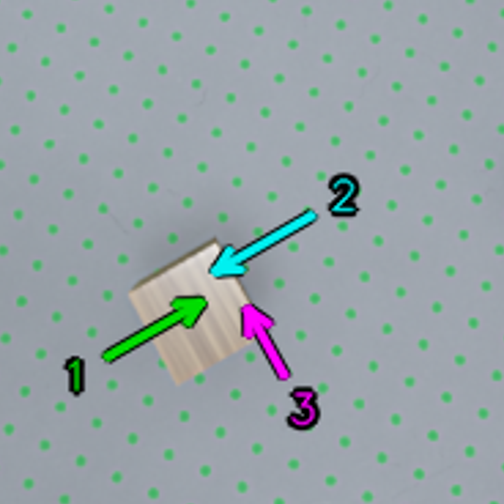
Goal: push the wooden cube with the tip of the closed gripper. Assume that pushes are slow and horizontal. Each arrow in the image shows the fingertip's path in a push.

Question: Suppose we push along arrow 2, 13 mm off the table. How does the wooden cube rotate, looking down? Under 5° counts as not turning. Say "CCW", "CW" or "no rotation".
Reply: CCW
